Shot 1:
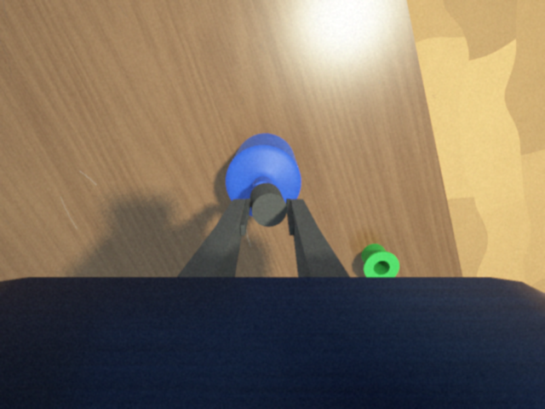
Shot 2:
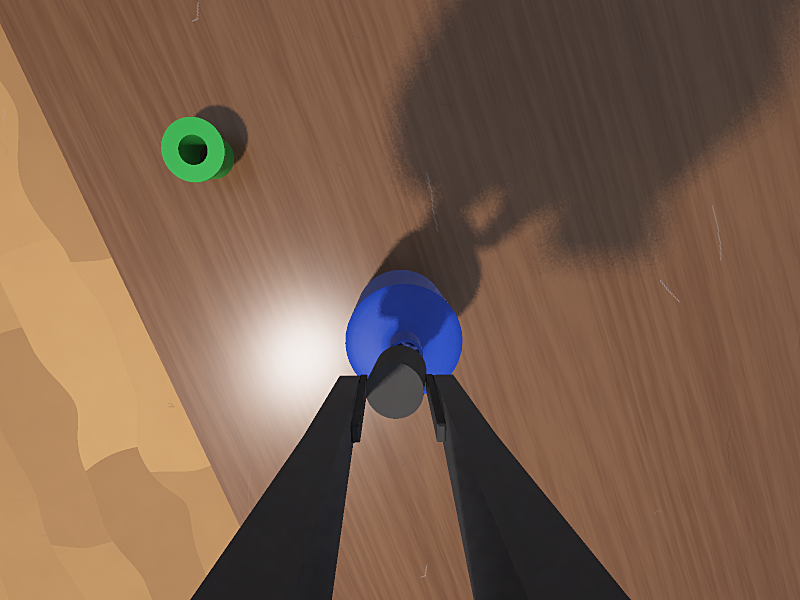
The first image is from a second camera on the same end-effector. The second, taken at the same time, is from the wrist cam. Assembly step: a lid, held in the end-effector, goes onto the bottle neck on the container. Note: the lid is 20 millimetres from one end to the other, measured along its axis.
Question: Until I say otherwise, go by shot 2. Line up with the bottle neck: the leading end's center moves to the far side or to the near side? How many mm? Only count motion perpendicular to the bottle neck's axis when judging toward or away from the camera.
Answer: near side, 0.7 mm
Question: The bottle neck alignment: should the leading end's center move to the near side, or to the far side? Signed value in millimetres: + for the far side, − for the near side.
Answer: -0.7
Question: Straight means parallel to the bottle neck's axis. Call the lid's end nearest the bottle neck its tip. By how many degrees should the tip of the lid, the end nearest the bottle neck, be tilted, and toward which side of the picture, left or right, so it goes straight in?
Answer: 7° to the left
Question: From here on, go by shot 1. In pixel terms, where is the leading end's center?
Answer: (265, 197)
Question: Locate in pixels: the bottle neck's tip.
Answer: (262, 192)
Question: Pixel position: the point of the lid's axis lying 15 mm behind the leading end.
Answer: (268, 207)
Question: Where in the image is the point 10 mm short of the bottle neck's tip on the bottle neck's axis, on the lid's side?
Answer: (262, 197)
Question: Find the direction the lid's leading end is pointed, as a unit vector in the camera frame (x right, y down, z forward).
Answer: [-0.12, -0.33, 0.94]
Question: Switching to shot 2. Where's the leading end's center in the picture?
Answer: (400, 369)
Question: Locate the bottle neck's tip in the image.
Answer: (405, 356)
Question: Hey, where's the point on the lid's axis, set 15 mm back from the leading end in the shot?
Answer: (396, 385)
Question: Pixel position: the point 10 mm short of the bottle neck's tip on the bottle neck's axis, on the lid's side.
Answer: (406, 364)
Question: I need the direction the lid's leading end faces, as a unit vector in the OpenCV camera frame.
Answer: [0.11, -0.16, 0.98]
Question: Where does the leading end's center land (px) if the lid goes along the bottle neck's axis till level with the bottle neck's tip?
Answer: (400, 358)
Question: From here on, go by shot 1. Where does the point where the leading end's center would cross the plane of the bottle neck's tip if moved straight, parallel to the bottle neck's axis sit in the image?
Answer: (266, 190)
